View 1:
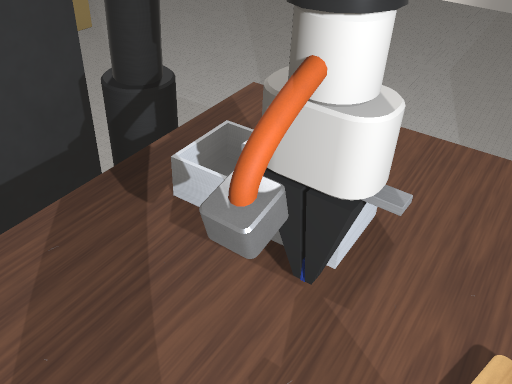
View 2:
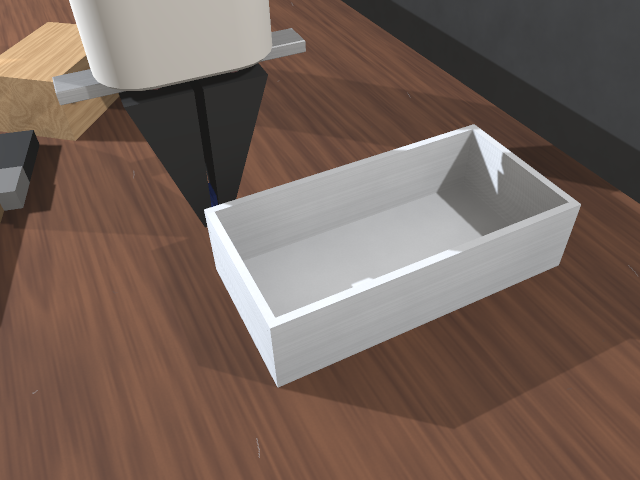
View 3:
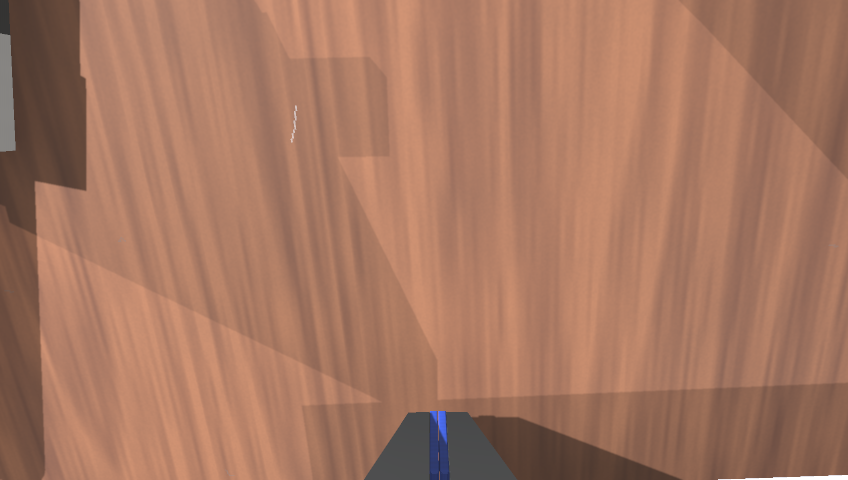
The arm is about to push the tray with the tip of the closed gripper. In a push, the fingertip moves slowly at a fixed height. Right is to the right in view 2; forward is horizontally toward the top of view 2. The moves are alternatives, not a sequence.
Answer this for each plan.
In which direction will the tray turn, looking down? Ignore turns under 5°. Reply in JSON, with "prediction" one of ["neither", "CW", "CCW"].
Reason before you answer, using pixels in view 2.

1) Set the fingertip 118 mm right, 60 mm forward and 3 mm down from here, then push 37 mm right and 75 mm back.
Center of mass: (388, 246)
Path: (412, 157) to (497, 235)
Looking along the push, its line passes 62 mm left of the center of mass.
Pushing on the left turns it clockwise.
Answer: {"prediction": "CW"}

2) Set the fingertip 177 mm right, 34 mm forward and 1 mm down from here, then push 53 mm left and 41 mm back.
Center of mass: (388, 246)
Path: (516, 177) to (438, 224)
The line of the push goes through the center of mass.
That leaves almost no lever to turn it.
Answer: {"prediction": "neither"}

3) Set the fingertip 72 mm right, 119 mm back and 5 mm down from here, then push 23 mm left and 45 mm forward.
Center of mass: (388, 246)
Path: (350, 413) to (299, 327)
Looking along the push, its line passes 60 mm left of the center of mass.
Pushing on the left turns it clockwise.
Answer: {"prediction": "CW"}

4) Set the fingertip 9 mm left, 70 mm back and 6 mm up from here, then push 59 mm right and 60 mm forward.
Center of mass: (388, 246)
Path: (175, 307) to (303, 221)
Looking along the push, its line passes 46 mm left of the center of mass.
Pushing on the left turns it clockwise.
Answer: {"prediction": "CW"}

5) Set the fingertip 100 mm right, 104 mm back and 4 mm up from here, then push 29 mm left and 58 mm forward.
Center of mass: (388, 246)
Path: (415, 367) to (343, 270)
Looking along the push, its line passes 28 mm left of the center of mass.
Pushing on the left turns it clockwise.
Answer: {"prediction": "CW"}

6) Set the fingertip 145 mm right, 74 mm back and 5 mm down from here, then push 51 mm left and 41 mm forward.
Center of mass: (388, 246)
Path: (503, 323) to (388, 264)
Looking along the push, its line passes 1 mm left of the center of mass.
That leaves almost no lever to turn it.
Answer: {"prediction": "neither"}
